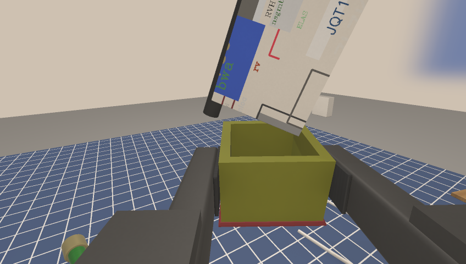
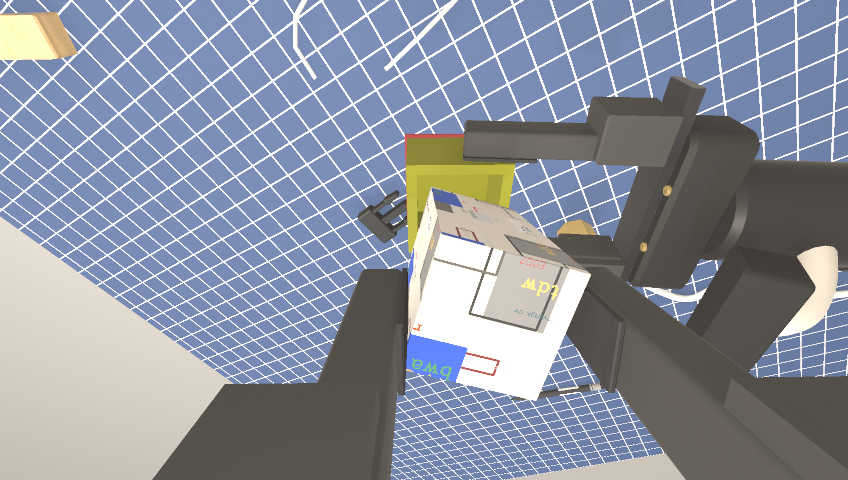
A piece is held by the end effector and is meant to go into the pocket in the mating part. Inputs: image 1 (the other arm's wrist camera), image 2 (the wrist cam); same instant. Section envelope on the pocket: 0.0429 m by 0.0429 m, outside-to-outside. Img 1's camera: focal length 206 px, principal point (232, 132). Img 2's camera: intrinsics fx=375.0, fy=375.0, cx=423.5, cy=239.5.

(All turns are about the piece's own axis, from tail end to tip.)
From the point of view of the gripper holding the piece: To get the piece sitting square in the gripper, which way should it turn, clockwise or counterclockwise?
counterclockwise

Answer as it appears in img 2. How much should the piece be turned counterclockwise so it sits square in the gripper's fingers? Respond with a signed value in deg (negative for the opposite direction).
16

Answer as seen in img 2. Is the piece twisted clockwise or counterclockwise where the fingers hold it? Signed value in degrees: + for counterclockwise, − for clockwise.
-16

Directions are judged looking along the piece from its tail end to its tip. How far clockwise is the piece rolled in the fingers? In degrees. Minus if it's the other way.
16
